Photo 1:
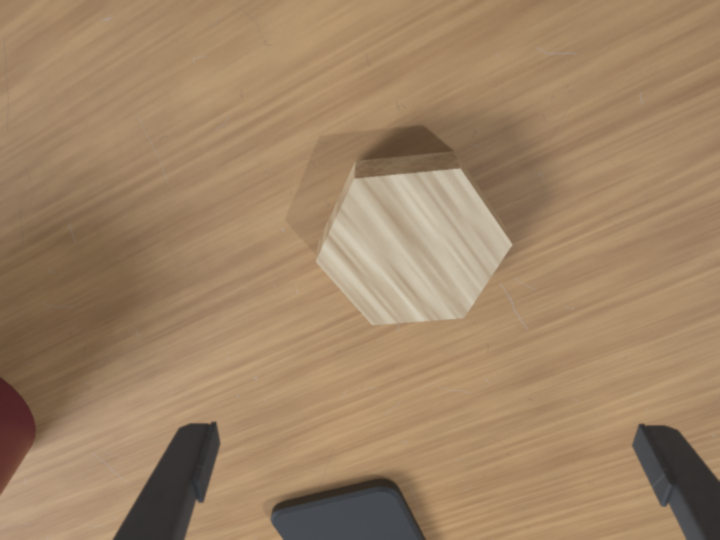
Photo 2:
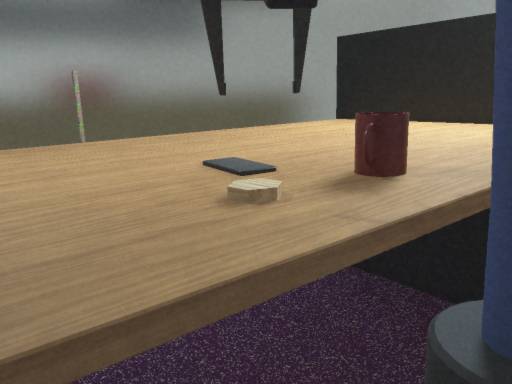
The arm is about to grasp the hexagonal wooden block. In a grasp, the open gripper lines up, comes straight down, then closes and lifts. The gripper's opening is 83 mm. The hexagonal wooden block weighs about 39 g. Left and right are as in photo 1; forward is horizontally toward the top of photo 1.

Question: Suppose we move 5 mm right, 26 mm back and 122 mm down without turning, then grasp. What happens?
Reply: It's held firmly, and lifts cleanly.
